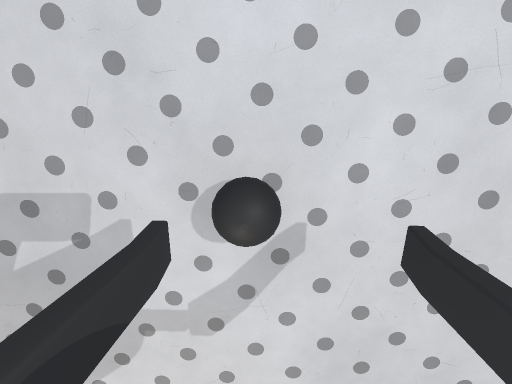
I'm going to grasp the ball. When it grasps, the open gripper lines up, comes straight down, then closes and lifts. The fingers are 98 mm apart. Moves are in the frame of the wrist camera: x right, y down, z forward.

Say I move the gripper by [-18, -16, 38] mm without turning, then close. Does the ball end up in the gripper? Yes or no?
Yes

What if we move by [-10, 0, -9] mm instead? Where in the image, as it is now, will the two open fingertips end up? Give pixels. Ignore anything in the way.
[138, 245] and [389, 250]

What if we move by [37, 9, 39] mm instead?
[256, 247] and [440, 251]

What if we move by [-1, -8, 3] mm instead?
[168, 222] and [397, 227]
